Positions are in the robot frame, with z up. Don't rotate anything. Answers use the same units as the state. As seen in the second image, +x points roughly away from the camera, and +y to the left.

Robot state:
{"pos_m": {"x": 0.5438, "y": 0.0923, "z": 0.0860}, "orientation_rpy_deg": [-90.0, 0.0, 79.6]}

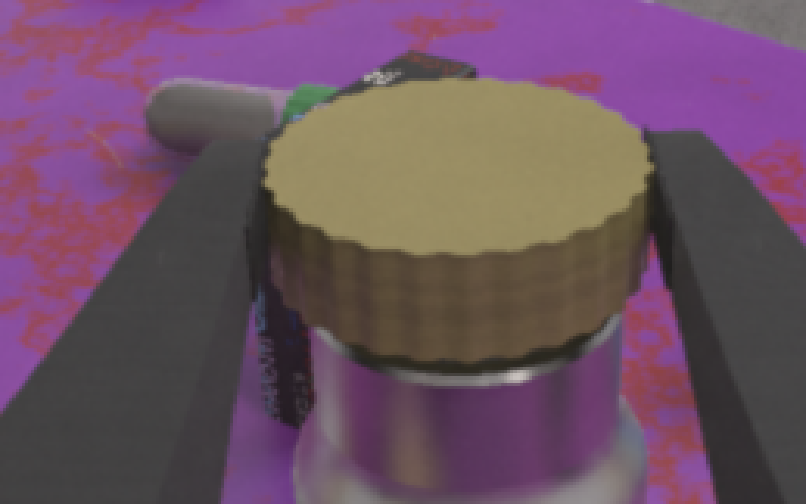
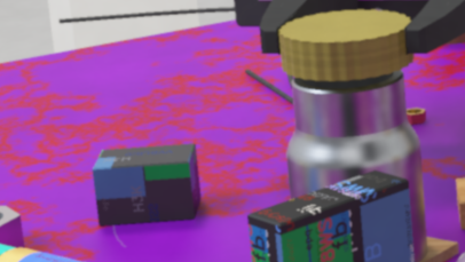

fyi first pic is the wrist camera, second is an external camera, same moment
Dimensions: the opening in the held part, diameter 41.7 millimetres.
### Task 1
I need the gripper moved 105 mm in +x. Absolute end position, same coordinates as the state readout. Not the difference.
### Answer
{"x": 0.6488, "y": 0.0923, "z": 0.0860}
